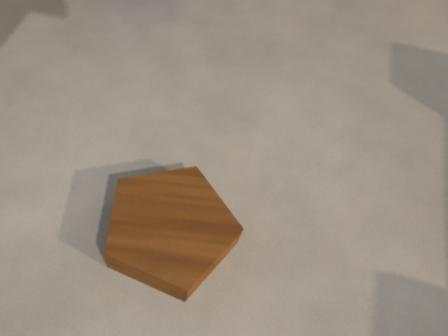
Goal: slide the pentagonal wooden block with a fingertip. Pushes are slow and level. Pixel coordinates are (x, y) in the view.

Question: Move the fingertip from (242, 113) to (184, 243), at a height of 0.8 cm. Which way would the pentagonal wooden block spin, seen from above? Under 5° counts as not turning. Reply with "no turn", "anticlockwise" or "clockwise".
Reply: clockwise
